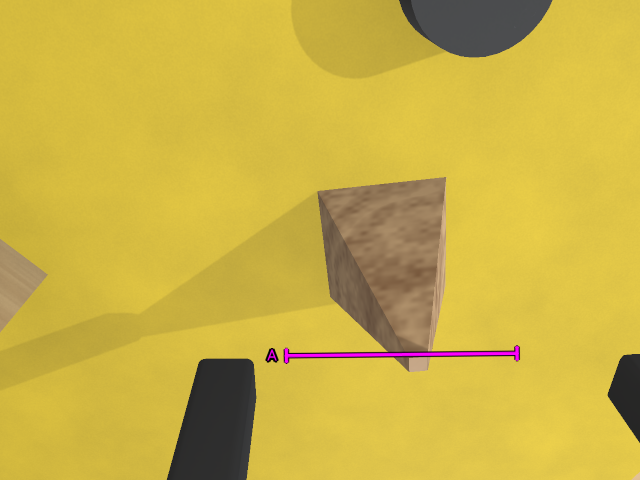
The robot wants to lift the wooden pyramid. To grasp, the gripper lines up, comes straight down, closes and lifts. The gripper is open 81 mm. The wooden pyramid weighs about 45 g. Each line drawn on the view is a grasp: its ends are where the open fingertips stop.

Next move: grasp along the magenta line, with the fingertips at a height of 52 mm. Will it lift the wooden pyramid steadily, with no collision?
No

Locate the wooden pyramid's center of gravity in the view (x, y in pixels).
(391, 266)
